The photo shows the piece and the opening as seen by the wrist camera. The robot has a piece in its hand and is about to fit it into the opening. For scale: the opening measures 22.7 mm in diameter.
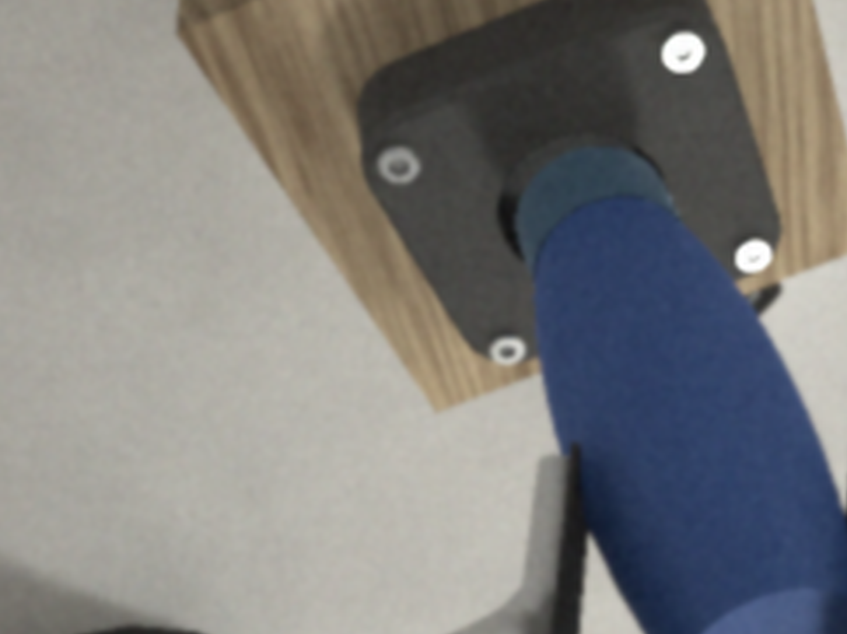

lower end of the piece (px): (592, 213)
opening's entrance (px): (583, 209)
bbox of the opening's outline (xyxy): [499, 135, 665, 277]
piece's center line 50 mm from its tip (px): (699, 473)
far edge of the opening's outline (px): (601, 274)
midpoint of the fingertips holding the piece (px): (716, 488)
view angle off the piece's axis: 34°
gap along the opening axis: 8 mm
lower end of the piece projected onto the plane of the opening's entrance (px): (582, 177)
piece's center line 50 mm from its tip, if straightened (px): (669, 497)

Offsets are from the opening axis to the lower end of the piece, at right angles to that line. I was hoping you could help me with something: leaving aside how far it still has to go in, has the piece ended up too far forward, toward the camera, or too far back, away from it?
forward

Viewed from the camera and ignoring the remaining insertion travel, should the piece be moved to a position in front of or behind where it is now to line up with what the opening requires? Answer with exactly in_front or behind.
behind

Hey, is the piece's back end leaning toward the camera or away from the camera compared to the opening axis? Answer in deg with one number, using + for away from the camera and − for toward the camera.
-3

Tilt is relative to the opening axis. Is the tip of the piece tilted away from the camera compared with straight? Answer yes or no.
yes

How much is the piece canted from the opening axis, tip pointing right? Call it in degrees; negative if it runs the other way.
-4

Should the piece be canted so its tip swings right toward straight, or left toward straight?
Right
